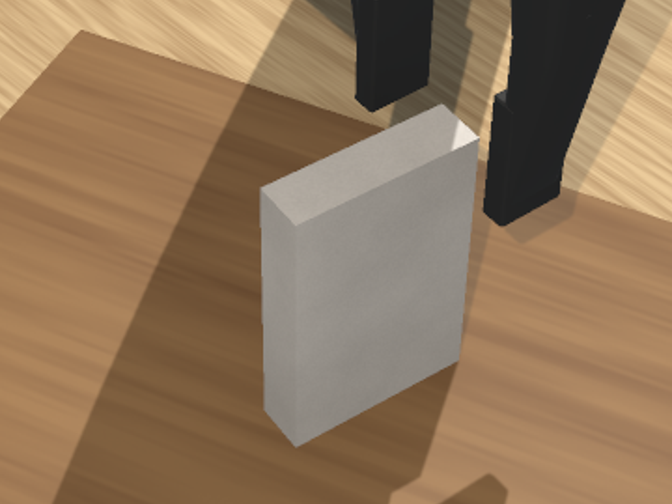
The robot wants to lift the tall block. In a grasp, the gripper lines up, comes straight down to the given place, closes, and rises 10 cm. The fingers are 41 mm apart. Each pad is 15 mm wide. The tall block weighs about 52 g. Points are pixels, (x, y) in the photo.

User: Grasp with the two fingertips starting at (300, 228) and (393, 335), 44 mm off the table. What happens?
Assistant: It's held firmly, and lifts cleanly.
